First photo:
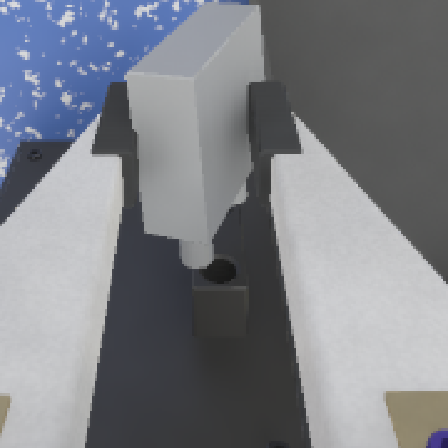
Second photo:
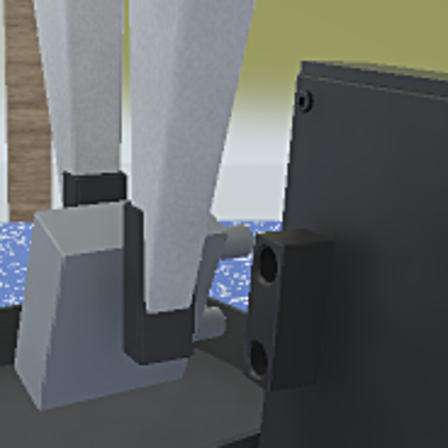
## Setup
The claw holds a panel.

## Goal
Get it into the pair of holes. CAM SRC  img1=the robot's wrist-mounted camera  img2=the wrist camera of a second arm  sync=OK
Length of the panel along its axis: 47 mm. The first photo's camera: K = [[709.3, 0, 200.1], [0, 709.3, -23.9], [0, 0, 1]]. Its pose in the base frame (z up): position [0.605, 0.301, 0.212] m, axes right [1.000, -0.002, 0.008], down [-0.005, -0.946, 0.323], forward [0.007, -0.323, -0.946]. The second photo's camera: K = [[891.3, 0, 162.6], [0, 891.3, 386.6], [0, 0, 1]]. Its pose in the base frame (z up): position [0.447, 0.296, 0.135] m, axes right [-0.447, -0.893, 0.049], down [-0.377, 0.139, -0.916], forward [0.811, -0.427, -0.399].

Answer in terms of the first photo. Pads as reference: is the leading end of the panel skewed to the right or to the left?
right

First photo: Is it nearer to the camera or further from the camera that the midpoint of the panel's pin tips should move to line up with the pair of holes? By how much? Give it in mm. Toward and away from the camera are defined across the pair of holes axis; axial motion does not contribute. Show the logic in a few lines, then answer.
The first photo: leading end at [216, 227], pair of holes at [217, 234]
The second photo: leading end at [232, 282], pair of holes at [260, 313]
Let g be the gap along the axis, d the offset away from the first photo's camera, and s the offset to the right in the first photo
s ≈ -0.3 mm
In the first photo it looks 1.6 mm out along the axis: 0.78 g + 0.63 d = 1.6
In the second photo it looks -7.6 mm across the axis (down is positive): 0.92 d - 0.4 s = -7.6
Solving: g = 8.8 mm, d = -8.4 mm
Final answer: further, 8.4 mm

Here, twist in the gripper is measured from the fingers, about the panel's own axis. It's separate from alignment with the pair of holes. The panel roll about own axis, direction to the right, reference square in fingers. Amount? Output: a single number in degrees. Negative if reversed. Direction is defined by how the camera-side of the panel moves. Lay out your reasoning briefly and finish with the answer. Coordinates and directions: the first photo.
Across its leading end, its midline runs from [202, 224] to [230, 229]
Square in the fingers, that would run from [201, 228] to [230, 226]
So it's rolled about 22° to the left
Final answer: -22

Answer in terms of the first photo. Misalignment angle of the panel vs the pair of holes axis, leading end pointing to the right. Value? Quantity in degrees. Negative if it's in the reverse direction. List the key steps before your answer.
Leading end at [216, 227]
30 mm back along its center line: [206, 107]
If it were straight, that would be at [217, 110]
The difference has a component of 11.1 px to the left
At about 4.68 px/mm, that's 11.1 / 4.68 = 2.4 mm
Its tail end leans asin(2.4 / 30) = 5° that way, so its leading end points to the right
Final answer: 5

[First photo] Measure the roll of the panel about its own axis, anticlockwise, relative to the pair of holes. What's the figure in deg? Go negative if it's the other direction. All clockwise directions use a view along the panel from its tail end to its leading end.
-22

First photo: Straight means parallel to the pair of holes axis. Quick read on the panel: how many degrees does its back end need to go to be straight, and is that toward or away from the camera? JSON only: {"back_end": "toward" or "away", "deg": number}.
{"back_end": "toward", "deg": 2}

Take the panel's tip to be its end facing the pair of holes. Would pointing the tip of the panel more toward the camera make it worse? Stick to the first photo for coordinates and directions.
Yes
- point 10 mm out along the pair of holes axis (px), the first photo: [218, 199]
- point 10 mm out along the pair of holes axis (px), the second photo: [223, 318]
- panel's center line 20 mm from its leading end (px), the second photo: [153, 296]
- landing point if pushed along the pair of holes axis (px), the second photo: [265, 278]
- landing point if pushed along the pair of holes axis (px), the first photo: [216, 259]

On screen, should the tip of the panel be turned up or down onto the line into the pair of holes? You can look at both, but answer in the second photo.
down
